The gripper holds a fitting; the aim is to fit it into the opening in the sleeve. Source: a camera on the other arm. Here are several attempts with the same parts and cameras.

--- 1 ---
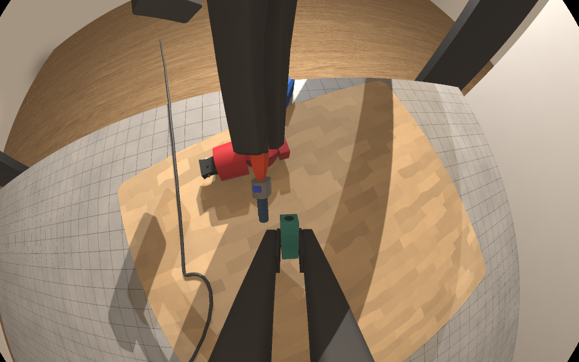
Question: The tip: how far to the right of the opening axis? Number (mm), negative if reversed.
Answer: -17
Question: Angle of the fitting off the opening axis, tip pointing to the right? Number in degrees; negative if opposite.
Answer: 0
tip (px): (263, 220)
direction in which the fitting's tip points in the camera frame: [0.02, 0.95, 0.33]

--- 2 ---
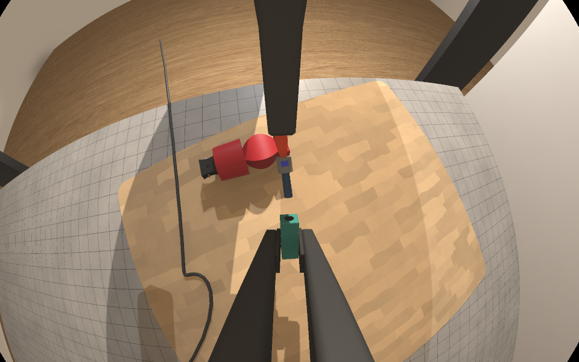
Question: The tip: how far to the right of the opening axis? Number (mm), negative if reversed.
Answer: 0
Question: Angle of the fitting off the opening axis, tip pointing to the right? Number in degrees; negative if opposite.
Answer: 6
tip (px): (288, 197)
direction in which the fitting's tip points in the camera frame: [0.13, 0.97, 0.23]

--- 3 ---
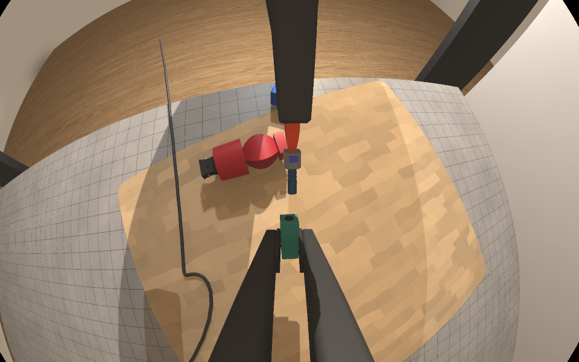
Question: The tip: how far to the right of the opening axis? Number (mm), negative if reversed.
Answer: 2
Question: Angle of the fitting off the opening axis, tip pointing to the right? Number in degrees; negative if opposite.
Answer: 0
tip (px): (292, 192)
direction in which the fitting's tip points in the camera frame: [0.01, 0.93, 0.37]

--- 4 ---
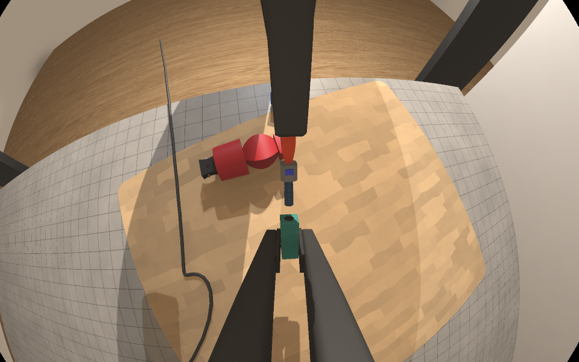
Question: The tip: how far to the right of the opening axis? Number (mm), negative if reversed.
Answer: 0
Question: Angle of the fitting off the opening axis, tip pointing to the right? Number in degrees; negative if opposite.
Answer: 0
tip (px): (288, 204)
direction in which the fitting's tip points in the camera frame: [0.02, 0.93, 0.36]

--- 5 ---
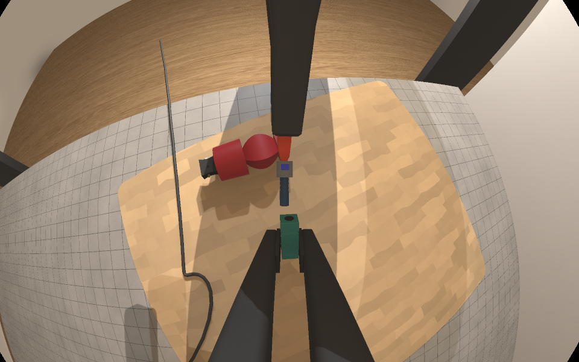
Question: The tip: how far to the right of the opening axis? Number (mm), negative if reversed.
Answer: -3
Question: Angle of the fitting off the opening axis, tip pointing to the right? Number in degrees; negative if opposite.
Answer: -1
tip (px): (284, 205)
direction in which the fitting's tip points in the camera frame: [0.00, 1.00, 0.08]

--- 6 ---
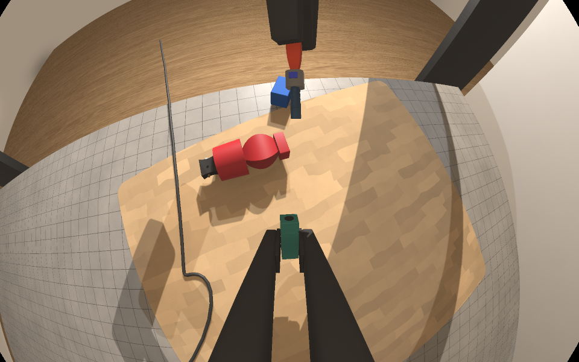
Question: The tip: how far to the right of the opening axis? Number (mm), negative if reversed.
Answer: 5
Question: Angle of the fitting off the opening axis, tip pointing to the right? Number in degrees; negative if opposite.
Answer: 0
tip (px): (296, 118)
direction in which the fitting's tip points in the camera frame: [0.02, 0.97, 0.25]

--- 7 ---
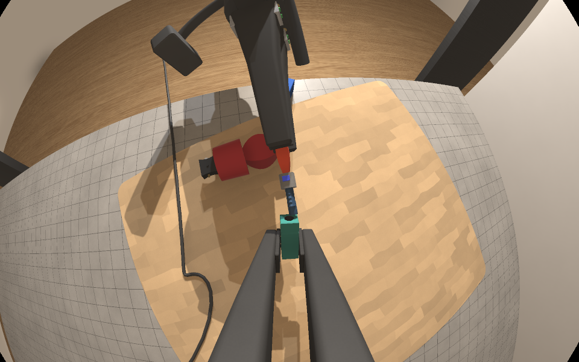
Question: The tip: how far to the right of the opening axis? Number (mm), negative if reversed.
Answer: 3
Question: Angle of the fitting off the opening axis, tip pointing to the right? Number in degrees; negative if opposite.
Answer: 9
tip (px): (293, 214)
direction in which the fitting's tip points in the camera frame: [0.17, 0.98, -0.09]

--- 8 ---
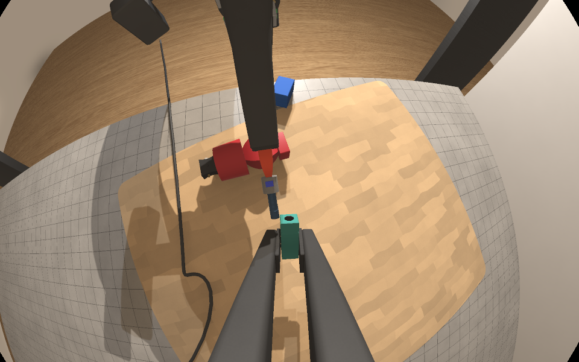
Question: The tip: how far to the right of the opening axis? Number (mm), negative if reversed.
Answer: -9
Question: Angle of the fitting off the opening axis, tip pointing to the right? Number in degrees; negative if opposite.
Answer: 6
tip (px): (275, 217)
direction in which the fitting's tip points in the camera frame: [0.14, 0.98, 0.16]
